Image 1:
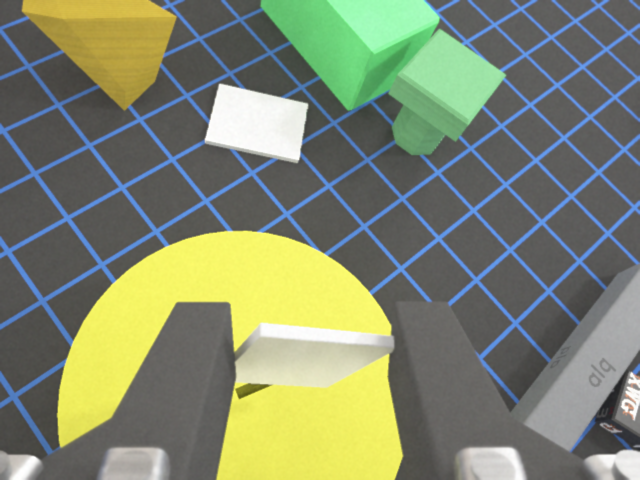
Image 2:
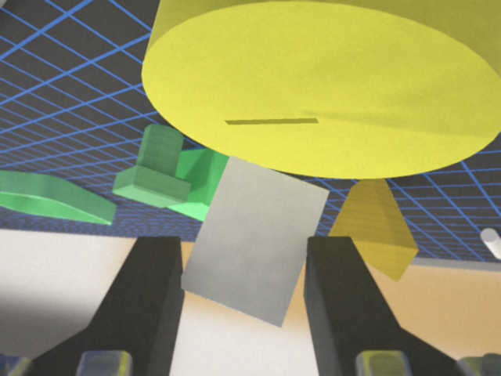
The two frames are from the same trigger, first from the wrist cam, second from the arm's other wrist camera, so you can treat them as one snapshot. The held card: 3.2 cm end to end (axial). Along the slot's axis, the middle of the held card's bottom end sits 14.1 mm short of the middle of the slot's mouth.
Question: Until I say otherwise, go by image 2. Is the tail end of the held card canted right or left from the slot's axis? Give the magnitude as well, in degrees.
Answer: 11° left
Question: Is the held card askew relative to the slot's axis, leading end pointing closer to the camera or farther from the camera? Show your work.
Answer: If it were straight, the held card would be seen about 72° from end-on
It's seen about 76° from end-on
Its tail end leans 76 - 72 = 4° farther from the camera, so its leading end points closer to the camera
So: Closer
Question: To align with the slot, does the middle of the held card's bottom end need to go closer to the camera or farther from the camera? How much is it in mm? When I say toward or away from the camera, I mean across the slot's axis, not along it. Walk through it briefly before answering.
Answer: Image 2: leading end at (279, 173), slot at (269, 121)
Image 1: leading end at (273, 379), slot at (285, 373)
Let g be the gap along the axis, d the offset away from image 2's camera, and s the offset to the right in image 2
s ≈ 4.4 mm
In image 2 it looks 11.2 mm out along the axis: 0.91 g + 0.42 d - 0.01 s = 11.2
In image 1 it looks -2.6 mm out along the axis: 0.21 g + 0.77 d - 0.61 s = -2.6
Solving: g = 14.1 mm, d = -3.7 mm
So: 3.7 mm farther
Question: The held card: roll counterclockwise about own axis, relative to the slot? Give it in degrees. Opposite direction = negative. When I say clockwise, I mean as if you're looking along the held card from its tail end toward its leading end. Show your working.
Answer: Across its leading end, its midline runs from (230, 155) to (328, 191)
Matched to the slot, that would run from (235, 162) to (328, 185)
So it's rolled about 24° clockwise
So: -24
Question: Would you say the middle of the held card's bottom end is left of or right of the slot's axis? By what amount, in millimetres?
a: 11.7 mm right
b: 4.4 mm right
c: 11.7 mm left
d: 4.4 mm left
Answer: b
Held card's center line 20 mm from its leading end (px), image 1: (306, 355)
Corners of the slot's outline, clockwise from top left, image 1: (234, 388), (328, 349), (333, 359), (238, 399)
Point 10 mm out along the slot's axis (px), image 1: (291, 365)
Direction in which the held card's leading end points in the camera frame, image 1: [-0.36, 0.43, 0.83]
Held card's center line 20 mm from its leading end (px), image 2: (248, 255)
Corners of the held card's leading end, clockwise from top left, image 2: (230, 154), (329, 190), (328, 192), (231, 157)
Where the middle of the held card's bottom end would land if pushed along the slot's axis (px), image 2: (288, 118)
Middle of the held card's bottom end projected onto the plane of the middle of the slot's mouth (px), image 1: (266, 389)
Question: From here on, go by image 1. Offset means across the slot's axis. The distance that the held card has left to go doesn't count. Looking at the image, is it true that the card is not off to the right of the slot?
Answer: Yes
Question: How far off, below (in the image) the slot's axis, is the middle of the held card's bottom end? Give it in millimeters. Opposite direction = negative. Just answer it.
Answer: 3.8
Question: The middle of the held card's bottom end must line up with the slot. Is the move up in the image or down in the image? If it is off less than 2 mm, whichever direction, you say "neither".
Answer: Up
